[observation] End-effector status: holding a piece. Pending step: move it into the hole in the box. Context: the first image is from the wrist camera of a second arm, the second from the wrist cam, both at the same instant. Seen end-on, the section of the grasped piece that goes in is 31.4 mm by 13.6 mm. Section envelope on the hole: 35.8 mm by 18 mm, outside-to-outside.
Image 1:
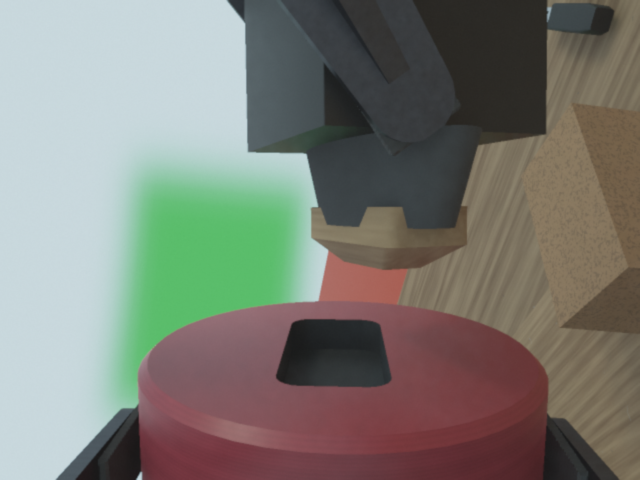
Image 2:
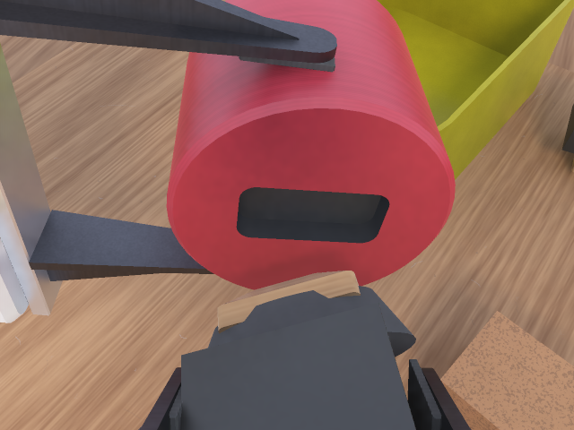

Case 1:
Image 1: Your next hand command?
Swing the piece's rear end 5 deg toward the viewer, pivoting on its leading end. Roll it 24 deg clockwise, as seen from its rear end. Shift the piece 7.6 mm to the left and 5.2 mm away from the viewer. Then push it straight in.

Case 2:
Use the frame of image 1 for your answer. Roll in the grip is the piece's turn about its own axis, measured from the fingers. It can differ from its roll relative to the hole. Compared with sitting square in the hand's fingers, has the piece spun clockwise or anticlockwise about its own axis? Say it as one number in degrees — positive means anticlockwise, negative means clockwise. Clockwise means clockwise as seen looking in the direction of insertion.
15
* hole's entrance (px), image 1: (334,347)
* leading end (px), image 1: (380,264)
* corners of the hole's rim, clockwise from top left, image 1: (293,318), (379,319), (393,387), (272,385)
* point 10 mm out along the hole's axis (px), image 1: (335,292)
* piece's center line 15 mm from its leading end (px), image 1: (379,173)
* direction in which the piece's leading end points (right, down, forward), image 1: [0.01, 1.00, 0.06]
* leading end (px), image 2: (288,289)
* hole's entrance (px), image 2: (311,217)
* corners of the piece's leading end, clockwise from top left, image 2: (251,290), (318,272), (325,288), (261,305)
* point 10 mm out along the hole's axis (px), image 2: (315,249)
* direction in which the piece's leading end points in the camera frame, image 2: [-0.13, -0.73, 0.67]
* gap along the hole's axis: 16.2 mm
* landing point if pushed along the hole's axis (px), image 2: (285,235)
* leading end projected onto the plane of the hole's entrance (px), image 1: (378,358)
